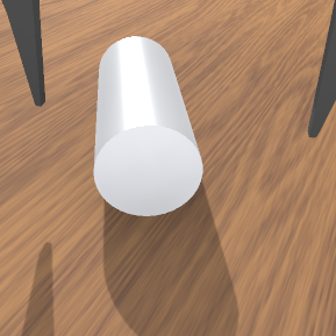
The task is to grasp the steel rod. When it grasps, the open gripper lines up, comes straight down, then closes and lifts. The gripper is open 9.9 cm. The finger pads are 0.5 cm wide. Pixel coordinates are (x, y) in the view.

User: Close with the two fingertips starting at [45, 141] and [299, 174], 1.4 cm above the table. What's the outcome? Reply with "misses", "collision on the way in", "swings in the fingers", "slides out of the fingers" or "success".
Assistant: swings in the fingers
